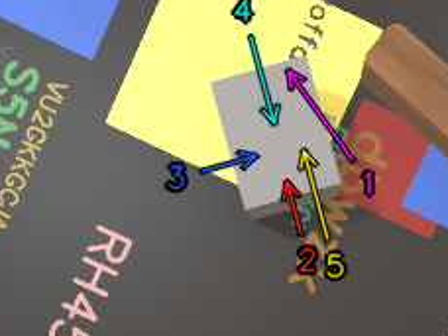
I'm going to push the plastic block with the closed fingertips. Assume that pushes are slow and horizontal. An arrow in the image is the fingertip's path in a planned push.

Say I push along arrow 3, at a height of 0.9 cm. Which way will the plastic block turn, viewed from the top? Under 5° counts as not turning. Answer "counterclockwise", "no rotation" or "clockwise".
no rotation

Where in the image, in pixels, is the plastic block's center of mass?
[277, 143]

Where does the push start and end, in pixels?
From [201, 171] to [256, 156]
